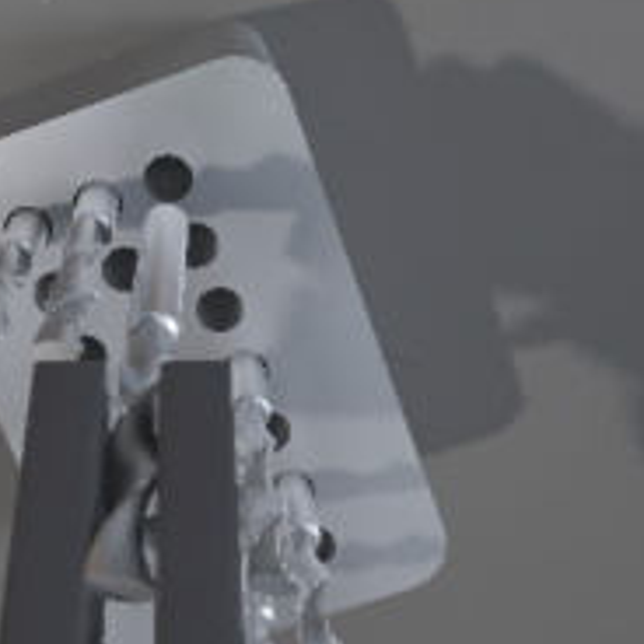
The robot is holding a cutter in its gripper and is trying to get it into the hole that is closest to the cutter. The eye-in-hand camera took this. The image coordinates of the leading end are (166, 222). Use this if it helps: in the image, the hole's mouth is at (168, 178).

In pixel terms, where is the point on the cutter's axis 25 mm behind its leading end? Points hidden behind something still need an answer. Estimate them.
(153, 326)

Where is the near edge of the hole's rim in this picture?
(168, 154)

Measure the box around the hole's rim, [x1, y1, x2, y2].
[142, 154, 193, 202]

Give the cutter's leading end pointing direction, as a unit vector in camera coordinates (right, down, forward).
[0.05, -0.37, 0.93]

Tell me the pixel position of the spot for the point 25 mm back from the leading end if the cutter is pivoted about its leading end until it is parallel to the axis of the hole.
(163, 300)

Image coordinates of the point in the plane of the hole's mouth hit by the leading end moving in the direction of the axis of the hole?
(167, 199)

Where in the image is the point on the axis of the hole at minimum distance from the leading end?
(167, 200)

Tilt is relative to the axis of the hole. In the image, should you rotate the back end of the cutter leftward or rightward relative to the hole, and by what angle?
Rightward, 2°

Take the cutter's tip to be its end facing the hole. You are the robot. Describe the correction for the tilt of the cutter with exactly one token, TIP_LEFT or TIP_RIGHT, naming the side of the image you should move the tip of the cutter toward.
TIP_LEFT

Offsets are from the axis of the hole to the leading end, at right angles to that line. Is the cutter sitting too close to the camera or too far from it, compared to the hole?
Too far

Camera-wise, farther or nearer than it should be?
Farther

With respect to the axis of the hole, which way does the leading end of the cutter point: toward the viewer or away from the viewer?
Toward

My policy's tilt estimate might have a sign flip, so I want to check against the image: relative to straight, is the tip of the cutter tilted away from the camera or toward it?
The tip is tilted toward the camera.

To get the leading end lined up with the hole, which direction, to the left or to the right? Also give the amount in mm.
0.0 mm

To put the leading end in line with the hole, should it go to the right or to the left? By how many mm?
0.0 mm

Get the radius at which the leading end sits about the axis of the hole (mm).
2.9
